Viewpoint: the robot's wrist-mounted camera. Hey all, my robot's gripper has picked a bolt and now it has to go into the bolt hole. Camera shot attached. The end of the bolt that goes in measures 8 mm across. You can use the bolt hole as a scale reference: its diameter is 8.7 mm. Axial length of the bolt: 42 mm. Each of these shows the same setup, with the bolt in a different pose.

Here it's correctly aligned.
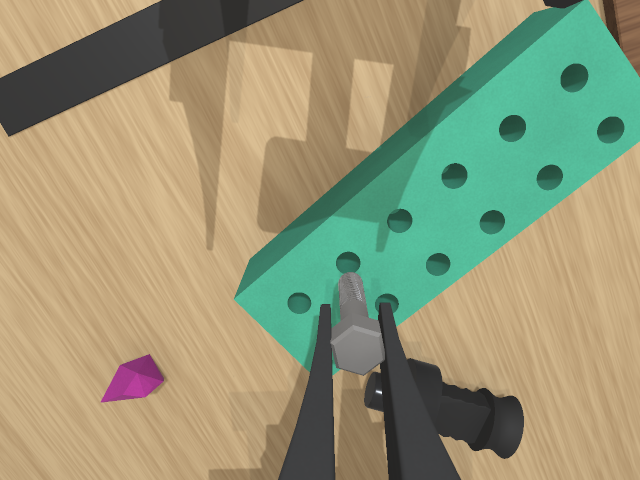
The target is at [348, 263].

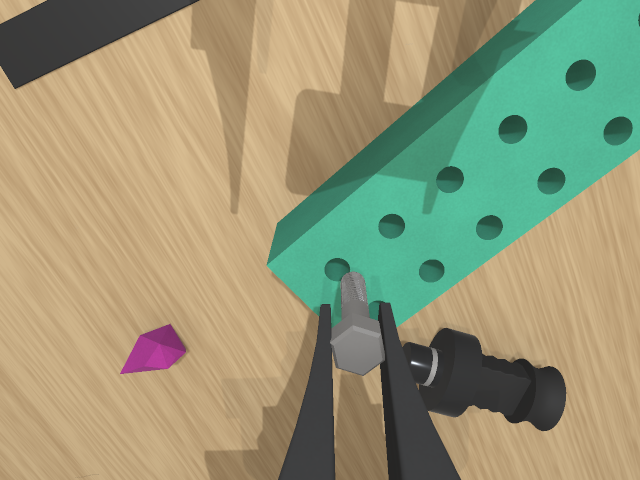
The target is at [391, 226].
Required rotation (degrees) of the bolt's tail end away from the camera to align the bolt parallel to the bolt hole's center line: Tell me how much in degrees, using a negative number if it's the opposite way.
3
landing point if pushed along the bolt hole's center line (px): [351, 270]
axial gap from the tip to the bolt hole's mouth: 9 mm

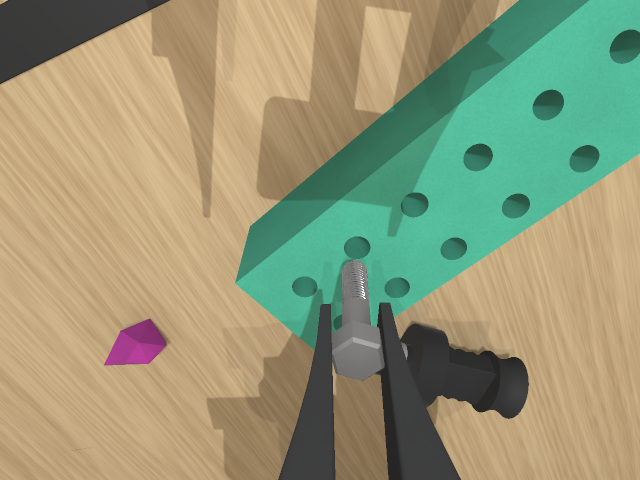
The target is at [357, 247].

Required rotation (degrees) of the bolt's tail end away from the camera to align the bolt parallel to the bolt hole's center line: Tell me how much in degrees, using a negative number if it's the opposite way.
2
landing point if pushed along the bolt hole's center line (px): [353, 256]
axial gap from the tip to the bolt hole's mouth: 8 mm

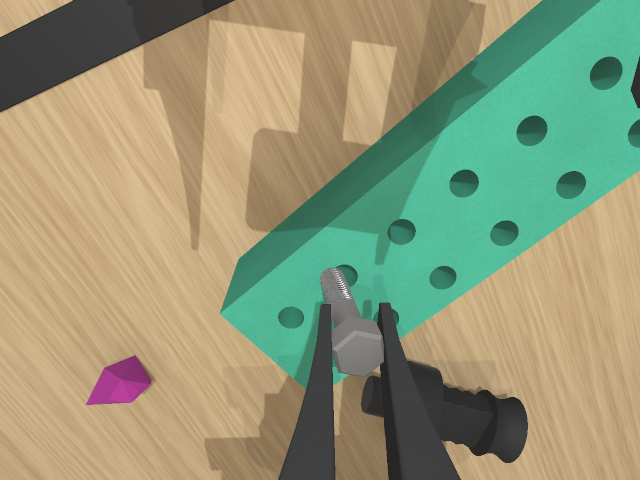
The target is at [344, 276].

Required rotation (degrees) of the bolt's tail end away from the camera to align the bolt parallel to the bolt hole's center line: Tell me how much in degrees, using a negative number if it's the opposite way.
1
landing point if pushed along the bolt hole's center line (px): [331, 276]
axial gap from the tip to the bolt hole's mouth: 1 mm

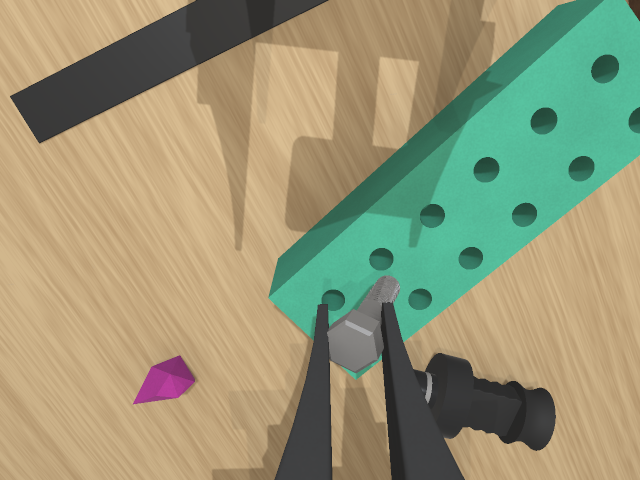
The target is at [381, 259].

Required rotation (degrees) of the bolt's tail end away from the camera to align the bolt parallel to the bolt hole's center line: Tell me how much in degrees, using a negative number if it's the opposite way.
8
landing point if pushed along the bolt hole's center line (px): [381, 262]
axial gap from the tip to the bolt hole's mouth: 21 mm

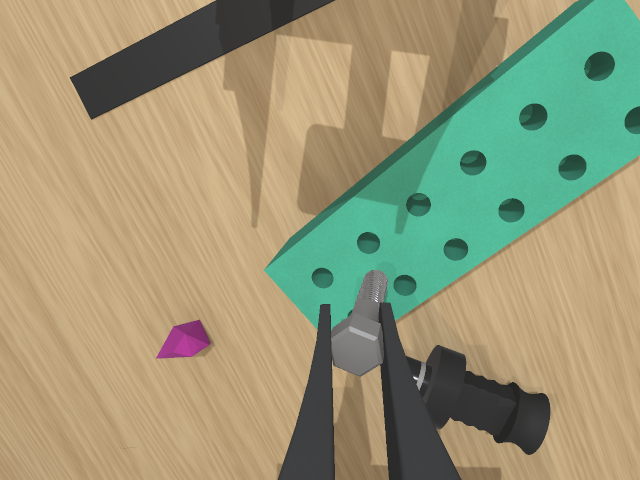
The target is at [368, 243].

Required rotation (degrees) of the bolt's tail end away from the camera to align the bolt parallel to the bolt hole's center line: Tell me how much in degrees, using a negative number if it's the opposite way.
-3
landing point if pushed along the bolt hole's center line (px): [383, 249]
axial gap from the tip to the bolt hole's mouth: 29 mm
